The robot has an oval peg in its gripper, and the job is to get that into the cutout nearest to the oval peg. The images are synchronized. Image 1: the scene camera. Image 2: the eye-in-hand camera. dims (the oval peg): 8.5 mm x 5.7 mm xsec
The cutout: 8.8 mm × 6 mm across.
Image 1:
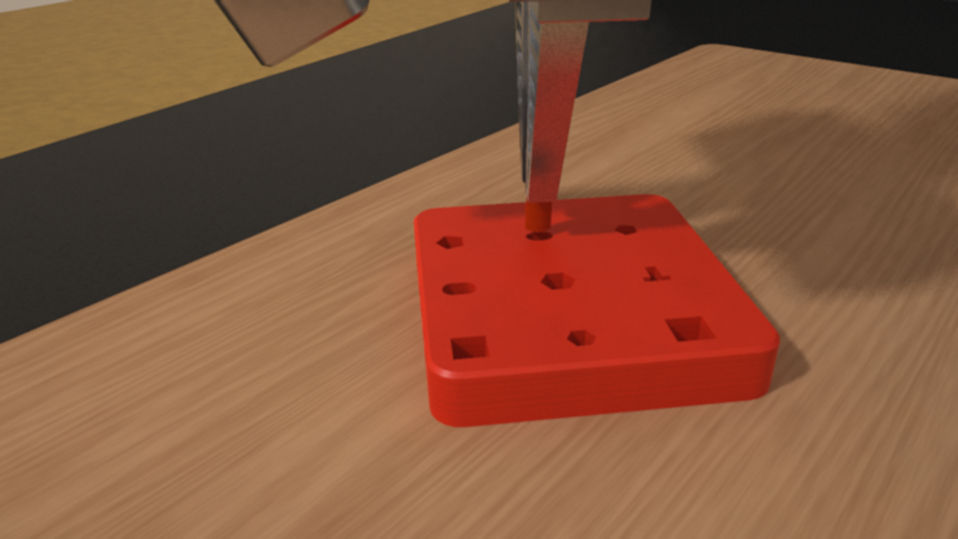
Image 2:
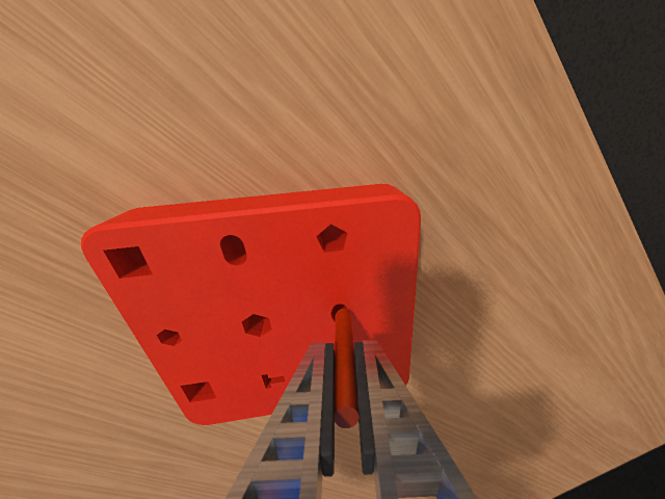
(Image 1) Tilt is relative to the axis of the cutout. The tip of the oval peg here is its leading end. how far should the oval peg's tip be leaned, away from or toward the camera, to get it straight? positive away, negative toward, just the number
-5.4°

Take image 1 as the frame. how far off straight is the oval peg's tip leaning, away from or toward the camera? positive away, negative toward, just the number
+5.4°

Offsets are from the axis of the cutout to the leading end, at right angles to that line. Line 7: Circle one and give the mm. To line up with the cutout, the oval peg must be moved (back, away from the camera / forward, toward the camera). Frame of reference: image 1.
Forward, toward the camera, 0.8 mm

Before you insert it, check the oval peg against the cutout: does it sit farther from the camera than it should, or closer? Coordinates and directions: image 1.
Farther

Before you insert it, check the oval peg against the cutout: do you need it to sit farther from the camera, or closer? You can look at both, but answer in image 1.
Closer
